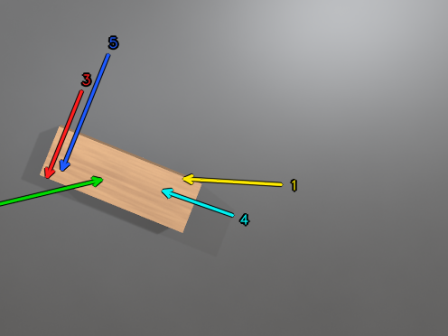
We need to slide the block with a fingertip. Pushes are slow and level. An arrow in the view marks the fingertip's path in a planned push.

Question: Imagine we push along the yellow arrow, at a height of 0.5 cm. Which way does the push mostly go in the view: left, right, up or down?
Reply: left

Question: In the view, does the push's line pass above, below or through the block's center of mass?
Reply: Through it

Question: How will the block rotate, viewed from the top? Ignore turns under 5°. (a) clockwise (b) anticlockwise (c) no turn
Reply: c
